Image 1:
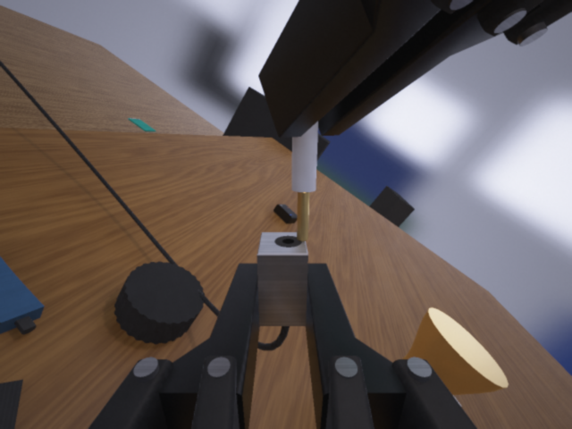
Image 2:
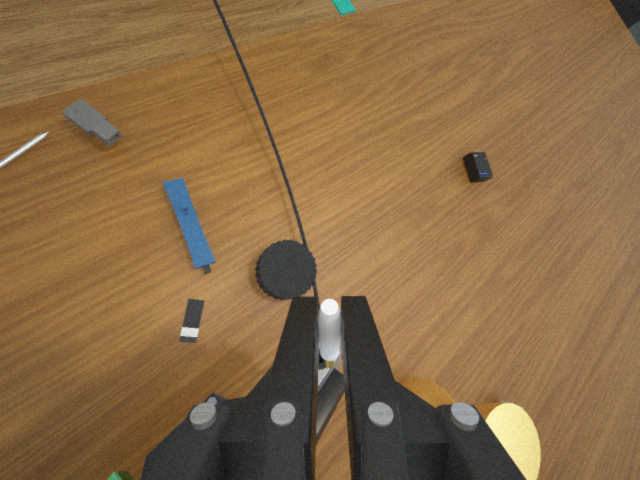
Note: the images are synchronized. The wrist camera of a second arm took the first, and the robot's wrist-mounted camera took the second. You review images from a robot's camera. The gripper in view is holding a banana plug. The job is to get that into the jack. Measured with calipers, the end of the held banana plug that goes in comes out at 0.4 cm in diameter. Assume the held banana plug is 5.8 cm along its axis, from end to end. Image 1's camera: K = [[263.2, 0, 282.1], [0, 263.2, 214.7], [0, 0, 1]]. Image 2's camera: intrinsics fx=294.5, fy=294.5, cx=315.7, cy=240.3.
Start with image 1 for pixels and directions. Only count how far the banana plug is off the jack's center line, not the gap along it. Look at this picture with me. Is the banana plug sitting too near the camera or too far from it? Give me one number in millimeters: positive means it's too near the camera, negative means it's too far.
-1 mm
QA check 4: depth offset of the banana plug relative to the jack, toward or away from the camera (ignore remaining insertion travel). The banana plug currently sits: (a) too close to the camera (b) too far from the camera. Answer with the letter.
b
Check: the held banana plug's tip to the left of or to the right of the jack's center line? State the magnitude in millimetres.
5 mm right
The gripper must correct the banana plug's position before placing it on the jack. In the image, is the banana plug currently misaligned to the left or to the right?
To the right
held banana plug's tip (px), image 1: (302, 240)
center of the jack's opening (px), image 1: (288, 241)
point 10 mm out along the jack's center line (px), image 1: (288, 214)
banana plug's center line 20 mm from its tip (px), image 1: (303, 183)
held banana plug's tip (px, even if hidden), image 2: (329, 364)
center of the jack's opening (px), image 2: (319, 358)
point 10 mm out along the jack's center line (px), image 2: (318, 352)
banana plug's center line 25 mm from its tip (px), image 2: (329, 344)
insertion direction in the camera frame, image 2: [0.04, 0.61, 0.79]
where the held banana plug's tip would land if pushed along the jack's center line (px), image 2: (329, 364)
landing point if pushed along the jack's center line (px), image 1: (302, 240)
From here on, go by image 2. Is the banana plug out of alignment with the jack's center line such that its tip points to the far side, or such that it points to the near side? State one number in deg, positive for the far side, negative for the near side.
-0.9
